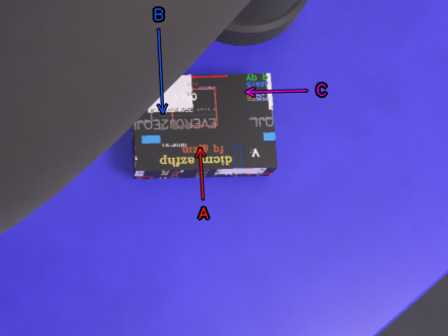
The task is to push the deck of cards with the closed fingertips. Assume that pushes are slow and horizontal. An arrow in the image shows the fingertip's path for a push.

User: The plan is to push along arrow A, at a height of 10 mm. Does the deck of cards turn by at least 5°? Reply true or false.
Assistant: false
